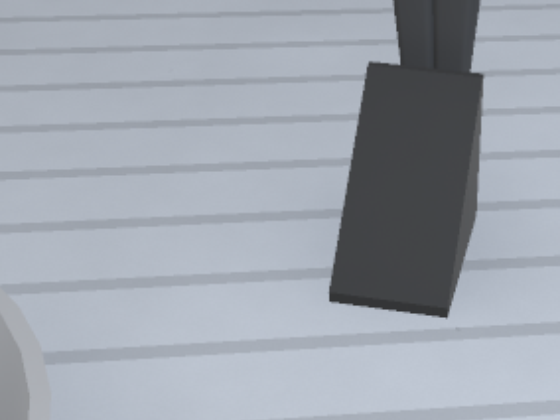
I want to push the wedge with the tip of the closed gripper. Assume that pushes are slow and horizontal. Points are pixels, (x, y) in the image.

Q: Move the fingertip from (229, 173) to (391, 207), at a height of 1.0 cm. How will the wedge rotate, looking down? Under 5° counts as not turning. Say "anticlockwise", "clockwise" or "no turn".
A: no turn
